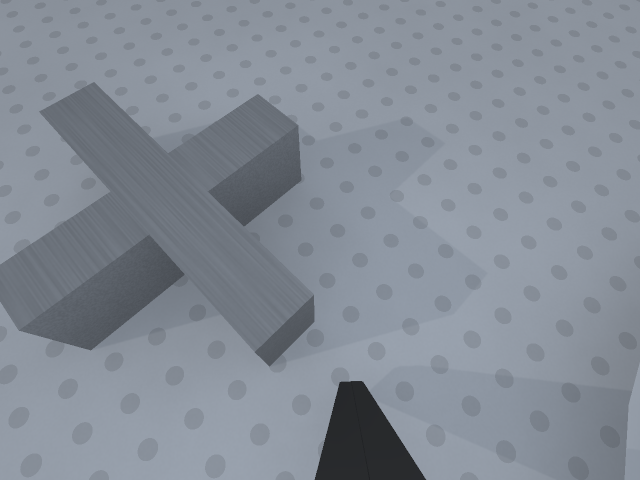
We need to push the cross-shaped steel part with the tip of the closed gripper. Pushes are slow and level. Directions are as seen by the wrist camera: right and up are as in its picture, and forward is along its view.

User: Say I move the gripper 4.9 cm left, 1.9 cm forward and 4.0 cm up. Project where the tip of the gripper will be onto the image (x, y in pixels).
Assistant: [196, 244]

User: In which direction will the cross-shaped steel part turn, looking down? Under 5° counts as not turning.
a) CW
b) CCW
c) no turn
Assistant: c
